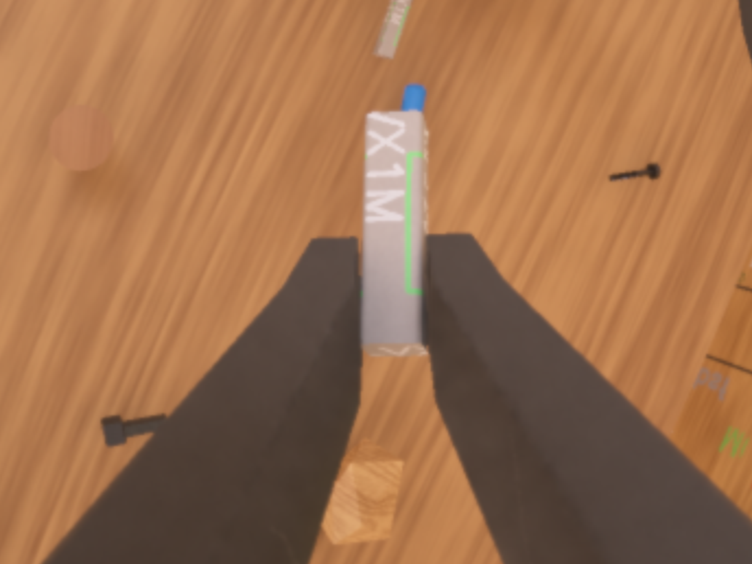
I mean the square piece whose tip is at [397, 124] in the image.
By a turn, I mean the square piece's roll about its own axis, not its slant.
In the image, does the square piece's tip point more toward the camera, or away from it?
away
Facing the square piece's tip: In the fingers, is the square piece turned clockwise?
yes
